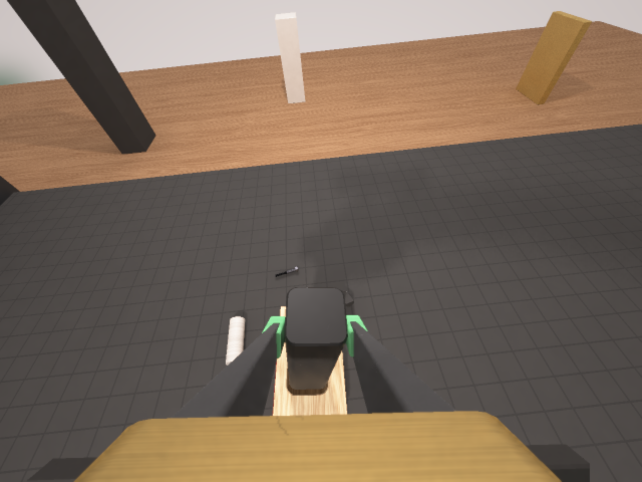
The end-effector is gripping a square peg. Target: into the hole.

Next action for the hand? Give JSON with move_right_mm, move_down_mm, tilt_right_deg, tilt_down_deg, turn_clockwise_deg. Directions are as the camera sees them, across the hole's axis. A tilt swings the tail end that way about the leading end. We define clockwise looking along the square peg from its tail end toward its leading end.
{"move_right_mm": -0.5, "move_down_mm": 0.2, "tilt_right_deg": 0, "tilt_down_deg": 0, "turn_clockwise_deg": 0}
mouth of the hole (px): (307, 370)
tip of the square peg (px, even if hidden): (308, 368)
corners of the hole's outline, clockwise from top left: (288, 349), (326, 349), (328, 393), (285, 394)
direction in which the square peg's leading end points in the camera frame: [-0.07, 0.63, 0.77]
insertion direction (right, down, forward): [-0.07, 0.63, 0.77]
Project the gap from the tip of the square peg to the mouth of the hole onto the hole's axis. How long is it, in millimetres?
Unclear from nearly end-on: roughly 0 to 14 mm. A look from the side would settle it.
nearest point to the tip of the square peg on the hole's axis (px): (307, 368)
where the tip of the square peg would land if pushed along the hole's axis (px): (307, 370)
